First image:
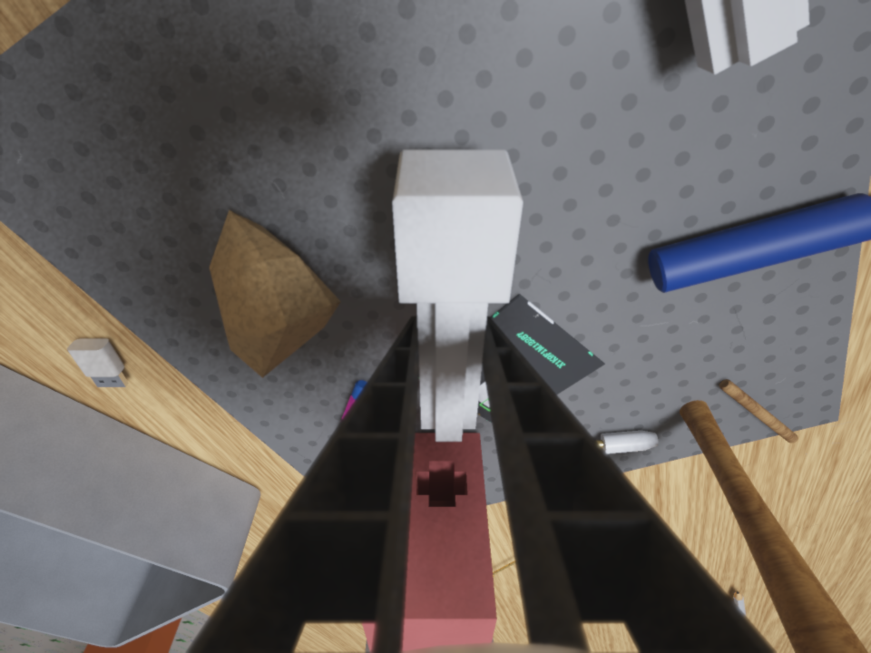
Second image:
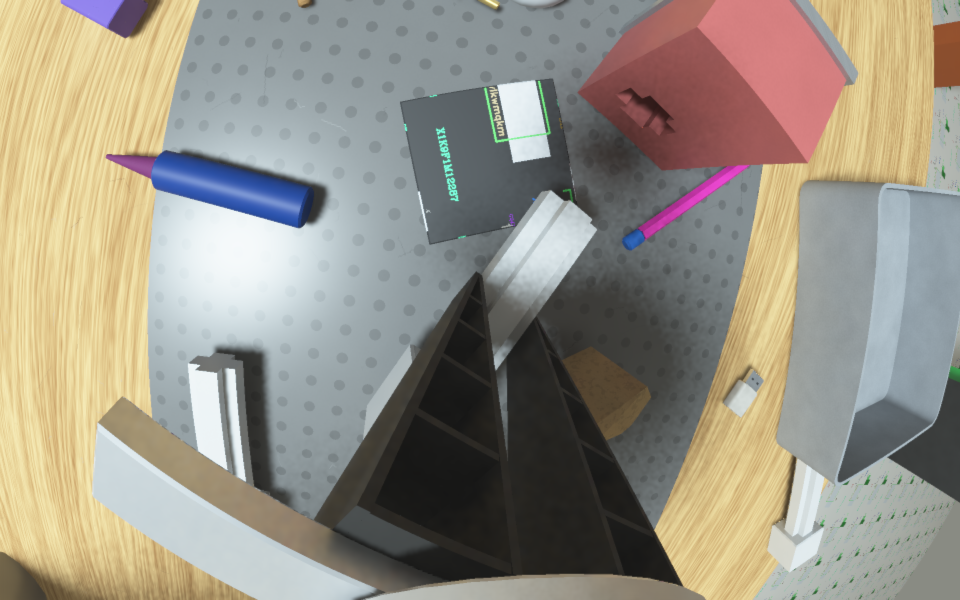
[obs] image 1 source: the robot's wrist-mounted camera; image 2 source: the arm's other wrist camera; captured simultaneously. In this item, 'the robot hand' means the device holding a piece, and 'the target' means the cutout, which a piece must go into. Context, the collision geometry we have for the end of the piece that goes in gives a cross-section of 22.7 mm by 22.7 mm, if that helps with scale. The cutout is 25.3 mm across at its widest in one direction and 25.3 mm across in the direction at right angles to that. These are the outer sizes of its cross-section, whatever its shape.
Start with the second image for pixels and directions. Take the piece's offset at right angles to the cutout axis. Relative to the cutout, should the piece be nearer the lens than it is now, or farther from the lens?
Farther
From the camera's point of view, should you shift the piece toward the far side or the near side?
The far side
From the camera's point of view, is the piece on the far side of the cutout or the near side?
The near side
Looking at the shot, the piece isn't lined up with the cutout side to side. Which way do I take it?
Right
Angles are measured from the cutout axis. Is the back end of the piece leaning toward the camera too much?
Yes
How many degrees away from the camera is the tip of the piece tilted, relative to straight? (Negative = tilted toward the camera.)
2.2°
